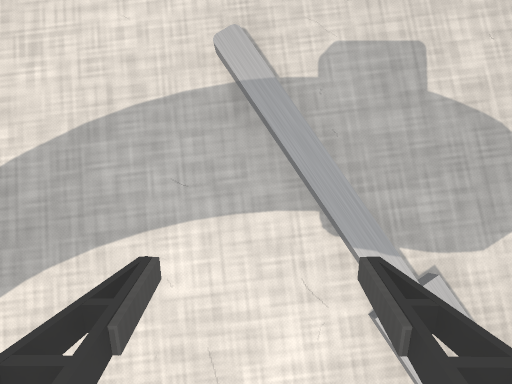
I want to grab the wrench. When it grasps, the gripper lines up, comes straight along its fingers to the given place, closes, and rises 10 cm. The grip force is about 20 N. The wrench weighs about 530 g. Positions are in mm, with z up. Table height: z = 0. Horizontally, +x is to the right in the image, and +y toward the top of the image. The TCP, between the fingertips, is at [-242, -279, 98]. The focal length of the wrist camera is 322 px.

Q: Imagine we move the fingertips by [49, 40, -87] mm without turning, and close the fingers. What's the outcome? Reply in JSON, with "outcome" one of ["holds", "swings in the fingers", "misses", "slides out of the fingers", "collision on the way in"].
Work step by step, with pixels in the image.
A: Open fingertips: [288, 186] and [392, 186]
Their height above the table: 11 mm
Way in: clear.
The fingers overlap it by 3 mm from their tips.
They meet a corner or a slope.
That's too steep for friction to hold.
Answer: {"outcome": "slides out of the fingers"}

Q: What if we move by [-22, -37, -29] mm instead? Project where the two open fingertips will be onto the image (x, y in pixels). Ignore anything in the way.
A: [123, 357] and [282, 357]
